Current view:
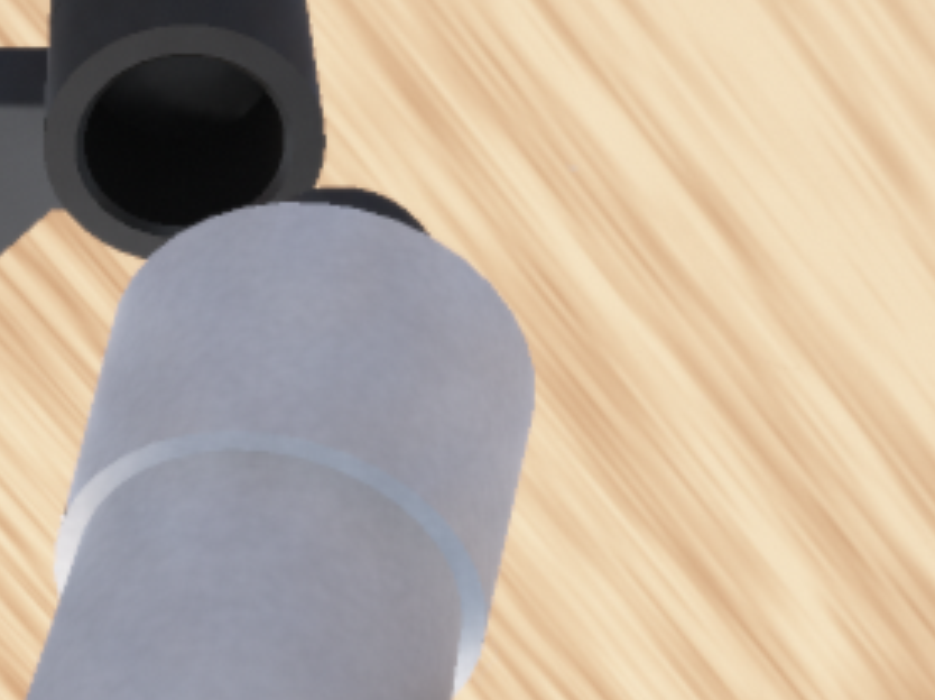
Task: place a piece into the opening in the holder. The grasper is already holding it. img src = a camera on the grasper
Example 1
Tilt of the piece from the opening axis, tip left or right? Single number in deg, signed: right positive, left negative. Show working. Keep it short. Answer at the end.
Tip at (345, 261)
30 mm back along its center line: (267, 589)
If it were straight, that would be at (394, 596)
The difference has a component of 125.2 px left
At about 19.21 px/mm, that's 125.2 / 19.21 = 6.5 mm
Its tail end leans asin(6.5 / 30) = 13° that way, so its tip points right
Answer: 13
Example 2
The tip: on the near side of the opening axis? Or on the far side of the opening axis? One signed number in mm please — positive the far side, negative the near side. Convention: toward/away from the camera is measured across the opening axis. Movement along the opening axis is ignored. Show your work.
Tip at (345, 261), opening at (184, 148)
Gap along the axis ≈ 12.6 mm
Pushed straight in, it lands at (330, 153)
Its miss has a component of 19.7 px to the far side
Scale that way ≈ 12.43 px/mm
Offset = 19.7 / 12.43 = 1.6 mm
Answer: 1.6
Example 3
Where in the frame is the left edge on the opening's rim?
(84, 158)
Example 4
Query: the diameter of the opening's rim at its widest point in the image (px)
201
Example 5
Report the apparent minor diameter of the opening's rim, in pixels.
169
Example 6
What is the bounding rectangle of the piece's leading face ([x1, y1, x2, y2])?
[256, 186, 436, 333]
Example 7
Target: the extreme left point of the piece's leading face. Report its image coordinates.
(256, 259)
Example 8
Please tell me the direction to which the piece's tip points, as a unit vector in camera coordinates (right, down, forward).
[0.24, -0.59, 0.77]
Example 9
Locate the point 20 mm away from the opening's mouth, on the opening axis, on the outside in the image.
(192, 327)
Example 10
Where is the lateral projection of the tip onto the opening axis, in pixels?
(189, 256)
